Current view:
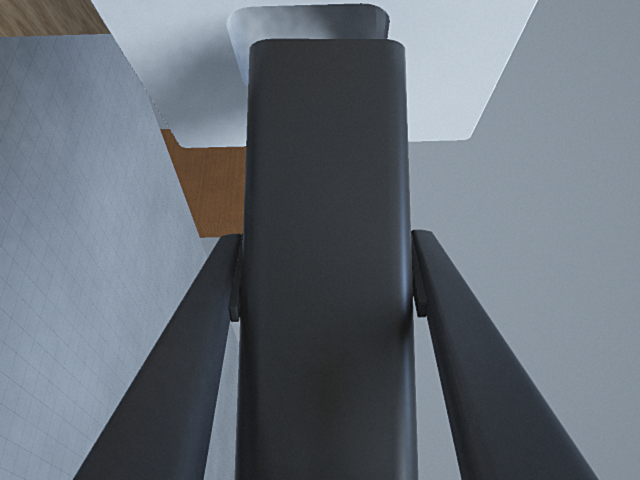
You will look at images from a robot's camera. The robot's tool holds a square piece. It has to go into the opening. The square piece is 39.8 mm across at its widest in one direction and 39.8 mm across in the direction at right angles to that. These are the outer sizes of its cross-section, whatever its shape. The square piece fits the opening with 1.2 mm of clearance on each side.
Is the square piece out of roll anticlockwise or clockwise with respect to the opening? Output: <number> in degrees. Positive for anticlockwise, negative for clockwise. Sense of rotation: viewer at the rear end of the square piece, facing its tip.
-1
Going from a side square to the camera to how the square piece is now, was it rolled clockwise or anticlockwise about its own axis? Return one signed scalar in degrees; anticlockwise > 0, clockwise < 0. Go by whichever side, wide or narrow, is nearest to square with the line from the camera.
0
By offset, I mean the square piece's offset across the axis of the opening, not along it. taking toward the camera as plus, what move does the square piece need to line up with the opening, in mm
-6.5 mm
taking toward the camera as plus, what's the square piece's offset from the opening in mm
+6.5 mm
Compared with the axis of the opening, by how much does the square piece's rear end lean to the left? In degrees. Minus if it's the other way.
1
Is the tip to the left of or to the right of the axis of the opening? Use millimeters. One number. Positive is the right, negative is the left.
4.7
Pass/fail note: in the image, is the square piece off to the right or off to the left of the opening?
Off to the right
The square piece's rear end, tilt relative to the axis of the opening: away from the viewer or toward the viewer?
away
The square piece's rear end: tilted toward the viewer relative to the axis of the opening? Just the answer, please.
no
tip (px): (327,79)
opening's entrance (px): (310,53)
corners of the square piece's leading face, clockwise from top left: (246,38), (408,38), (392,111), (263,111)
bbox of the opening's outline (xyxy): [225, 4, 388, 92]
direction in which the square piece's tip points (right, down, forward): [0.00, -0.97, 0.22]
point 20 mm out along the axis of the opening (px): (311,115)
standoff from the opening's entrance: 12.3 mm
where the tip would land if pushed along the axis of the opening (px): (326,40)
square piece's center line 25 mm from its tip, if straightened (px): (329,162)
